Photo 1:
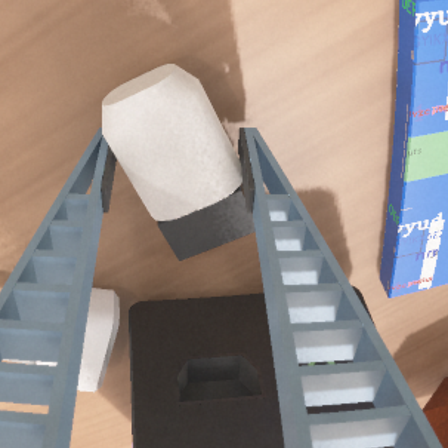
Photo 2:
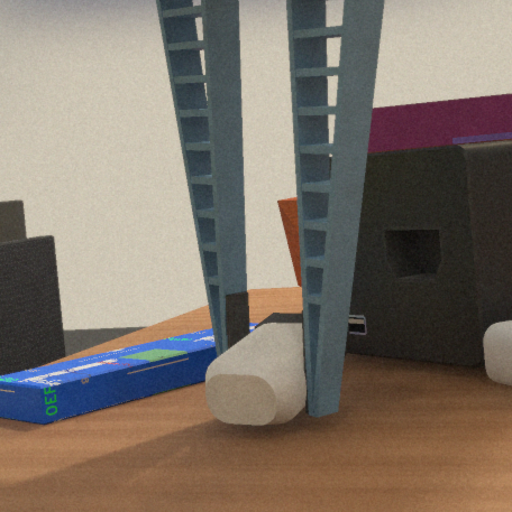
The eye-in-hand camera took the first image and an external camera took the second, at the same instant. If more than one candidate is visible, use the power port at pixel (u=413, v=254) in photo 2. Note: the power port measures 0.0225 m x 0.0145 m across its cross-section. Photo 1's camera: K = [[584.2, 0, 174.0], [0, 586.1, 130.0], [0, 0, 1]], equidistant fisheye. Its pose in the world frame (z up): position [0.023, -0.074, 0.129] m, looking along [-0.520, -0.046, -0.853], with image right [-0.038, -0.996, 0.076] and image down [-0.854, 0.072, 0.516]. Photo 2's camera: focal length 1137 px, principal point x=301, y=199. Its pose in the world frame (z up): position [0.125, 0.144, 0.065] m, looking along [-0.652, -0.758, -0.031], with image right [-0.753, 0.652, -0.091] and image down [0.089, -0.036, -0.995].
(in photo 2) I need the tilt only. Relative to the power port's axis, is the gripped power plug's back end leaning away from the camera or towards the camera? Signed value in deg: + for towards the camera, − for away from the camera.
24
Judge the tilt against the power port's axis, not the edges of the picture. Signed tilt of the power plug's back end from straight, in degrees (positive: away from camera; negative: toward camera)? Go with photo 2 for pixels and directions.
-24°
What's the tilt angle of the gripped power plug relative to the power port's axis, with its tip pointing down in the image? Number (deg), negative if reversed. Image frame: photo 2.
-13
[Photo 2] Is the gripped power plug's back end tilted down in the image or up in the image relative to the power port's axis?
Down
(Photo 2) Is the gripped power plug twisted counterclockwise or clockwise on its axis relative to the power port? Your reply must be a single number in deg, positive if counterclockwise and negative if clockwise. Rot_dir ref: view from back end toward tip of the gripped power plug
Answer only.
-5
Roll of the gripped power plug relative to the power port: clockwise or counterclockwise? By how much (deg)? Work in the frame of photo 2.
Clockwise, 5 degrees
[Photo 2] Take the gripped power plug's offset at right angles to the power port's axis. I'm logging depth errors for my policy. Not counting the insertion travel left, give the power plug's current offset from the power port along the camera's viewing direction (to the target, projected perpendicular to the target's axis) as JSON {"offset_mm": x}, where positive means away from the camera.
{"offset_mm": 3.5}
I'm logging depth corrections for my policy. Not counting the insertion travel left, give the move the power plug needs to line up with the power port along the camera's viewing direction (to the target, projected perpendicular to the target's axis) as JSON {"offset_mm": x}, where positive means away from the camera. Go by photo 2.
{"offset_mm": -3.5}
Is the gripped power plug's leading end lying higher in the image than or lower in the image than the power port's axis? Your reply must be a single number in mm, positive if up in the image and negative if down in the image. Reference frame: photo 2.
-17.6
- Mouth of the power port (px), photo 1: x=217, y=377
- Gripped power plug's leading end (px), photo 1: x=218, y=230
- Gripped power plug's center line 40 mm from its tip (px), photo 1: x=146, y=98
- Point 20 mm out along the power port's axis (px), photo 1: x=221, y=333
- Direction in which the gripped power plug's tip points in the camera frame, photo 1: [0.45, 0.82, 0.35]
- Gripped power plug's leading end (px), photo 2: x=313, y=337
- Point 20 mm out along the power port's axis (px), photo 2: x=362, y=263
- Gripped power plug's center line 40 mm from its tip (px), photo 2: x=247, y=393
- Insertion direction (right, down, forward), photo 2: [0.78, -0.09, 0.62]
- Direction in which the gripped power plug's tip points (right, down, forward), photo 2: [0.40, -0.23, 0.89]
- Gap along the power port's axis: 39.6 mm
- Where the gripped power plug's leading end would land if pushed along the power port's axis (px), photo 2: x=417, y=315
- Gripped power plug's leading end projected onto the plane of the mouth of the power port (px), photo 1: x=212, y=329
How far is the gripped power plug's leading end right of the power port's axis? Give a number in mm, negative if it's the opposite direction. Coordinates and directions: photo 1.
-2.6
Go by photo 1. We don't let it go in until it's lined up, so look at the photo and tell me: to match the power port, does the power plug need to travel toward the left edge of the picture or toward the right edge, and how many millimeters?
Toward the right edge, 2.6 mm
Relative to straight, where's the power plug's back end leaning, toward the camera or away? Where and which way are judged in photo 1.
It's leaning away from the camera.
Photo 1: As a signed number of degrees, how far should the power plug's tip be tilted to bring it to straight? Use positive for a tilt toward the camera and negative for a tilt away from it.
-5°
